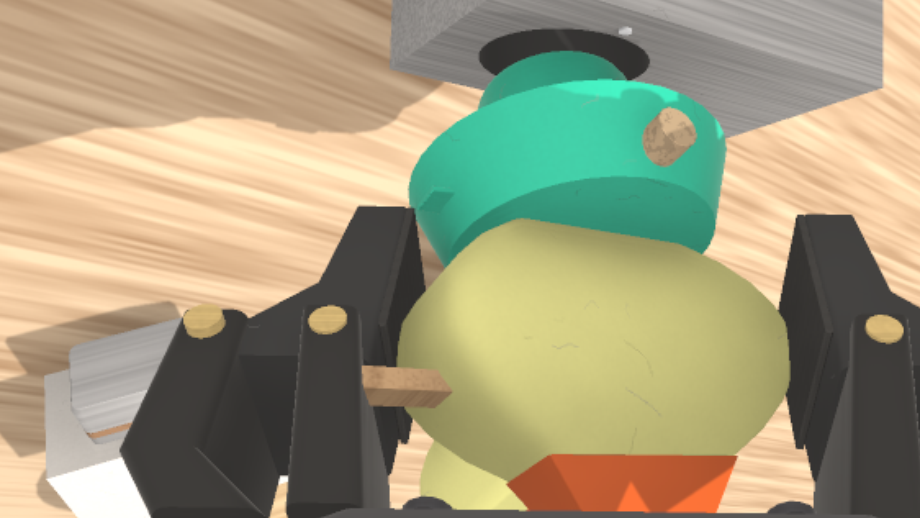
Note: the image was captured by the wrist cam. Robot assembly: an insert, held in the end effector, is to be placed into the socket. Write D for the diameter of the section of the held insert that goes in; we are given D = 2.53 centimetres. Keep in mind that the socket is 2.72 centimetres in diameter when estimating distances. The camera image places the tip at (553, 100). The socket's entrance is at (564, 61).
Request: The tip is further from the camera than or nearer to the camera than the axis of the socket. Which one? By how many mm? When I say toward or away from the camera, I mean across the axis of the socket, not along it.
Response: 4.5 mm further

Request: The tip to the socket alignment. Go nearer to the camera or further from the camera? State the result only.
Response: Nearer

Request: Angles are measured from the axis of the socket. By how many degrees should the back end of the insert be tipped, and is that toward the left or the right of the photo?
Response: 10°, toward the left.

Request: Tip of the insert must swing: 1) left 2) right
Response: 2

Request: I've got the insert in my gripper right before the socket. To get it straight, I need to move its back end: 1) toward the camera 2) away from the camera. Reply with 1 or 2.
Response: 2

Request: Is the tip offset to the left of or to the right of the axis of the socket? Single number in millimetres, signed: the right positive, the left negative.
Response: -1.6

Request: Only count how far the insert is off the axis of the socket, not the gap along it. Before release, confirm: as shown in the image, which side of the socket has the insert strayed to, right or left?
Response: Left
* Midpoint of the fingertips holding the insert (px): (604, 272)
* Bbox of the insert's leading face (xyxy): [480, 51, 625, 144]
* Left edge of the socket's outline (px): (478, 59)
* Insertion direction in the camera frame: [0.01, -1.00, 0.08]
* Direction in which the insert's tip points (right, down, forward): [-0.18, -0.90, 0.40]
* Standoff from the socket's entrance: 4.9 mm
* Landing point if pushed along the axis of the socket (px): (554, 71)
